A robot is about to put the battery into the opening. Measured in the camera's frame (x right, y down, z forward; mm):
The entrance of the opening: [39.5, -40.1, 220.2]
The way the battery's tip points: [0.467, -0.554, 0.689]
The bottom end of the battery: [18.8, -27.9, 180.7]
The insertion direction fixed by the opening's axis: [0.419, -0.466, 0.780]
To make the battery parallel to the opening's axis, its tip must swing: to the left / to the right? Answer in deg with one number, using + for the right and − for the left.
-3
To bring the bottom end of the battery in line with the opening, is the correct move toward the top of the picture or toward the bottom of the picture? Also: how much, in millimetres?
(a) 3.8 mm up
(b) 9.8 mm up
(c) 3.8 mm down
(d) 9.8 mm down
d
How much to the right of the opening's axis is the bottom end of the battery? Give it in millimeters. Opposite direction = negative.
-2.0
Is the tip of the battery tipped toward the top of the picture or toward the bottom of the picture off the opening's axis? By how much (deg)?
Up, 7°
